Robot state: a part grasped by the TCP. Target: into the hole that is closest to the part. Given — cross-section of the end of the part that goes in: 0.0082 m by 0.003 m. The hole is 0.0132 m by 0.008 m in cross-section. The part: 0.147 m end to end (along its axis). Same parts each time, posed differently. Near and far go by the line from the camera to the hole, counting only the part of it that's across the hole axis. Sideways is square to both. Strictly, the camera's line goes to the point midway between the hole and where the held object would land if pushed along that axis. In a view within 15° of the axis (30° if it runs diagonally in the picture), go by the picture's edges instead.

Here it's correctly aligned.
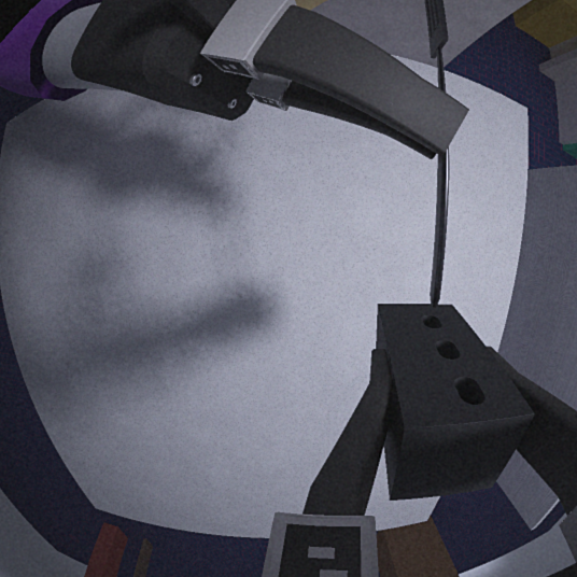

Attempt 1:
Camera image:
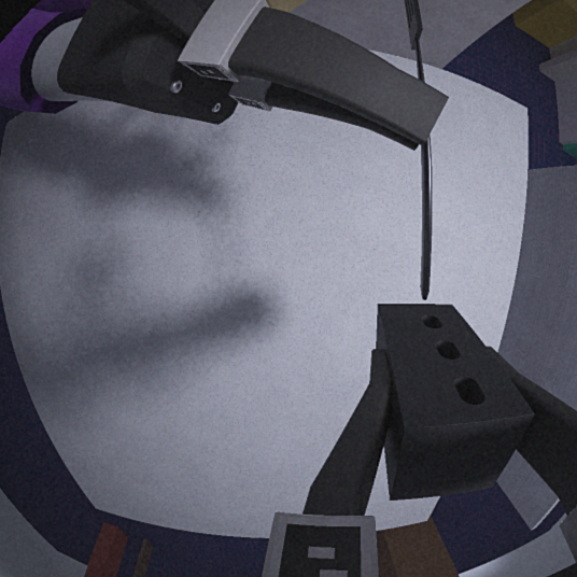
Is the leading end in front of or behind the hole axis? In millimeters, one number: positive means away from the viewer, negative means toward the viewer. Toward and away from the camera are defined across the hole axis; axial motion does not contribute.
-1.4
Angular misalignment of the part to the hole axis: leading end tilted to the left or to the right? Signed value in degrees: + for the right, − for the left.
2
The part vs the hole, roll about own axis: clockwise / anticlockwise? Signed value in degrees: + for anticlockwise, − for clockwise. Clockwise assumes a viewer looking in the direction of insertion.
-4
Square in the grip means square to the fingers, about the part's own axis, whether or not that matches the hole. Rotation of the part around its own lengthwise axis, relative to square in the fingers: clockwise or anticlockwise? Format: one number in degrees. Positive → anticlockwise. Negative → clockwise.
-4

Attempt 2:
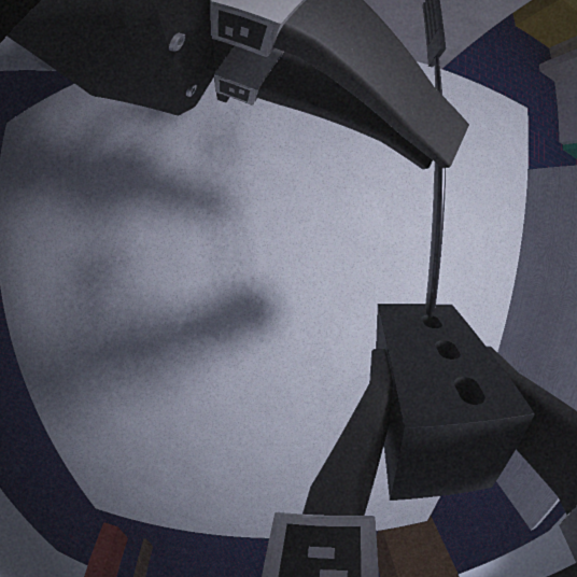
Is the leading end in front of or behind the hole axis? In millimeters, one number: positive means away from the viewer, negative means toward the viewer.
0.1
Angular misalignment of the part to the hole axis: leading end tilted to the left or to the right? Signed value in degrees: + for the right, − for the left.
0
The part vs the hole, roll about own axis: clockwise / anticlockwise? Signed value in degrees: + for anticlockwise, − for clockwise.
0
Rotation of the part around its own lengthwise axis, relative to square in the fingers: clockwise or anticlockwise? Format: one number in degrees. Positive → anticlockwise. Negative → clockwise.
-23

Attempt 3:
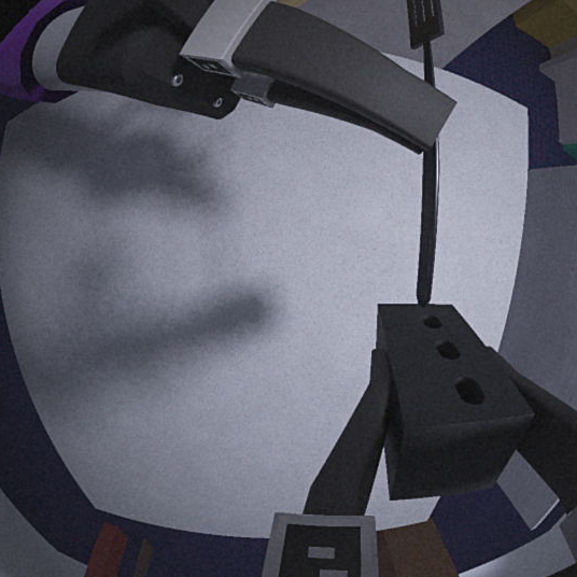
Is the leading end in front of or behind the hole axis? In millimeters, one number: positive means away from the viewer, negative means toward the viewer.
-4.2
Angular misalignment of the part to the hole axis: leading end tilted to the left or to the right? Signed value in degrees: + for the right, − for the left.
0
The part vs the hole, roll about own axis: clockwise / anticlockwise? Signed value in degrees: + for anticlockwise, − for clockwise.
24
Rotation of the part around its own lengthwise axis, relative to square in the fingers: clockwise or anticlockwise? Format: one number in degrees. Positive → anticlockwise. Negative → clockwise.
24

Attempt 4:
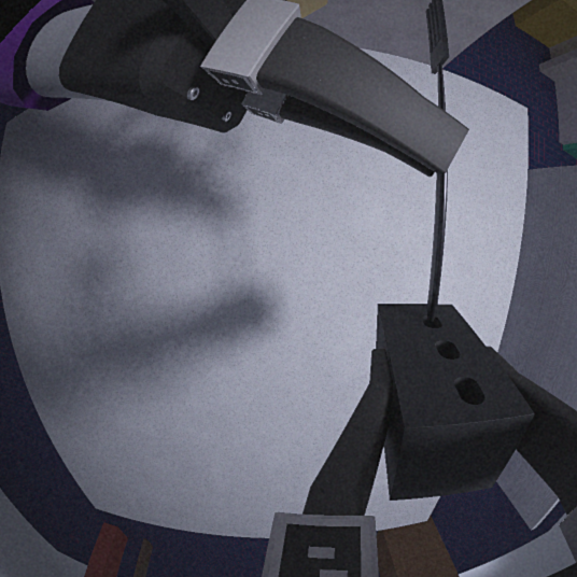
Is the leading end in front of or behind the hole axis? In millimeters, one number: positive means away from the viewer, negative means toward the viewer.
2.0
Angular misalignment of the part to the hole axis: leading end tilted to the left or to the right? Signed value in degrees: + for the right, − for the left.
0

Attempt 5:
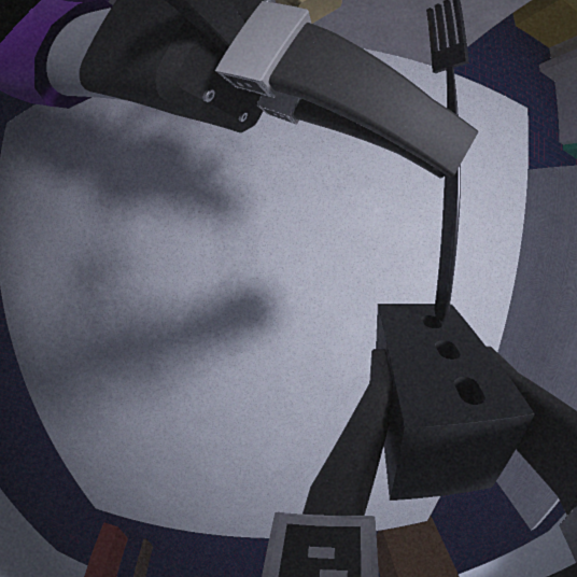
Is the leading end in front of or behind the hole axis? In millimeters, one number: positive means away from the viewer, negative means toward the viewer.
3.3
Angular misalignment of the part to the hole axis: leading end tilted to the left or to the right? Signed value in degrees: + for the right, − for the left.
0

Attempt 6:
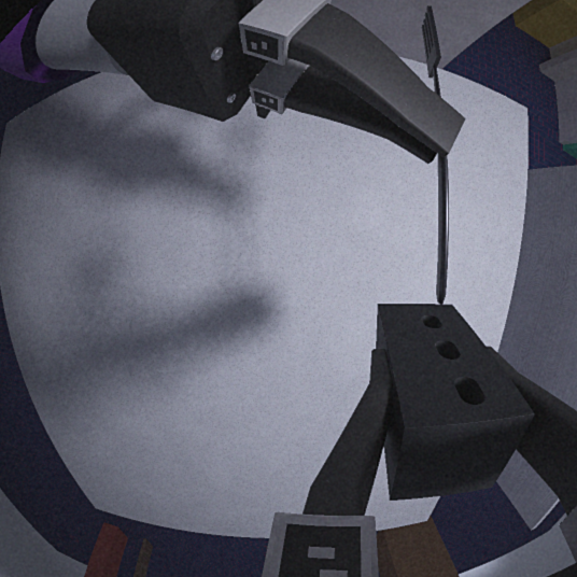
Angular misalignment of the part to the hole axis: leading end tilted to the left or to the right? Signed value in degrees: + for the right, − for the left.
3
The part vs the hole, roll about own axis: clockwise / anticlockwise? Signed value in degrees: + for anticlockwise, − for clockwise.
-3
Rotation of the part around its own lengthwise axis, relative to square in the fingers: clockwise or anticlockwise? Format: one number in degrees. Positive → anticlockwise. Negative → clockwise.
-16

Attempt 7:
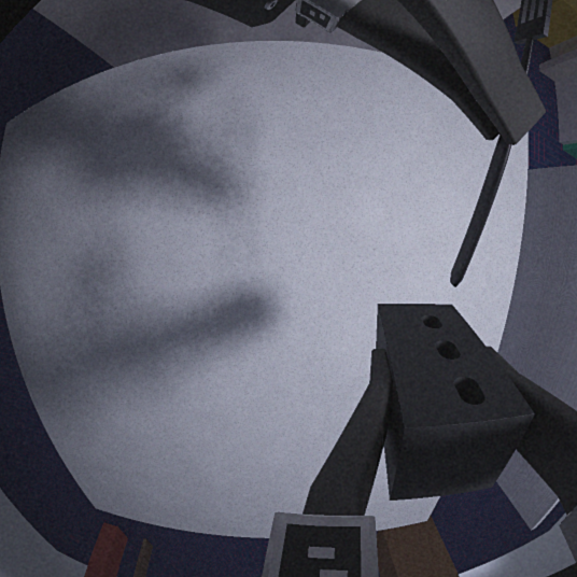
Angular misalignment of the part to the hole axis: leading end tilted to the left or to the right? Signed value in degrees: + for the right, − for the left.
-15
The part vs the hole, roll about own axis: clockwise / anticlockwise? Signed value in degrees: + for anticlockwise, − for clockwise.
6
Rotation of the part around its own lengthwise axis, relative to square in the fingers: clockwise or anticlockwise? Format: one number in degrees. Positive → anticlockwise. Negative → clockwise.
-7
